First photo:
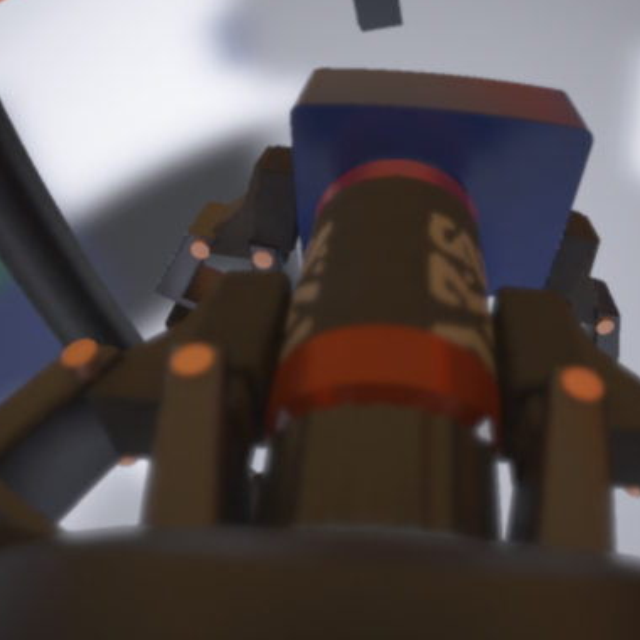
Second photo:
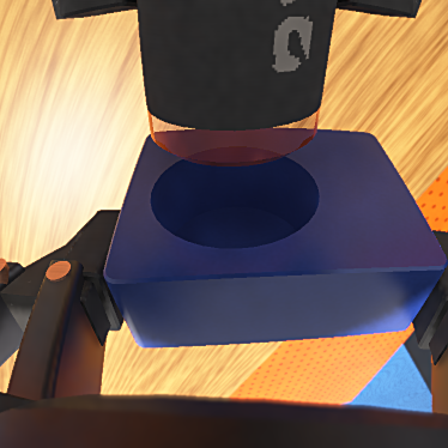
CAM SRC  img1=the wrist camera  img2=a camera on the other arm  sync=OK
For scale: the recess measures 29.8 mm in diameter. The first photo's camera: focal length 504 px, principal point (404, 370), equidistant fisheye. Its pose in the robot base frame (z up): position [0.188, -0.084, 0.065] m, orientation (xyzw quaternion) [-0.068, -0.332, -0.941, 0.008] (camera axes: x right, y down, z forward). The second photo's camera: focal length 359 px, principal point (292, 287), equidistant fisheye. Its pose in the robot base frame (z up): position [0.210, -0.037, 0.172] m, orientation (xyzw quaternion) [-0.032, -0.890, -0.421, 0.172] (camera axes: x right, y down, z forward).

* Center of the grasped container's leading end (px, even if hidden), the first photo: (397, 223)
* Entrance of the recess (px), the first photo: (397, 219)
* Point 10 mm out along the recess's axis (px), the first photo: (395, 251)
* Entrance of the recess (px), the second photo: (234, 188)
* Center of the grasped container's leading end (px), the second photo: (233, 129)
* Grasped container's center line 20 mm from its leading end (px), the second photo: (236, 16)
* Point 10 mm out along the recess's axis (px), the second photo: (234, 138)
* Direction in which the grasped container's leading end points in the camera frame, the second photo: [-0.09, 0.62, 0.78]
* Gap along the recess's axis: 8.7 mm
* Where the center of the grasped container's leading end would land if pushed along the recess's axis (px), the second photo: (233, 171)
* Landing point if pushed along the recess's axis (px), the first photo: (398, 196)

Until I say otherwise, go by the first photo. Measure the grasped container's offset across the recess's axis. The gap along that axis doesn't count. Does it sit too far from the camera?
No.

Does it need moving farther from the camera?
Yes.

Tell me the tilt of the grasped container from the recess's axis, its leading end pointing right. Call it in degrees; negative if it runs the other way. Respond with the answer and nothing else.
0
